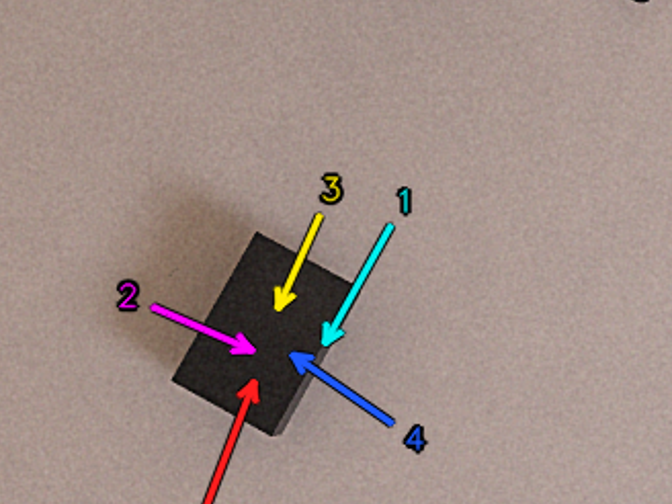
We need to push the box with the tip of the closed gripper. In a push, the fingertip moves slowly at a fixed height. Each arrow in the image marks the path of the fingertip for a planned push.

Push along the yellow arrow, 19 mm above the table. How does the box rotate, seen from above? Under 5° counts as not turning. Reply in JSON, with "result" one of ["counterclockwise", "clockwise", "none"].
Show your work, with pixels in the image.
The push goes from [319, 216] to [278, 307].
In the image, it goes mostly down.
The center of mass is at [269, 335]. Projected to the push's height, it's at [265, 333].
The push's line passes through the center of mass.
Pushing down, through the center of mass, slides it with almost no turn.
Answer: {"result": "none"}
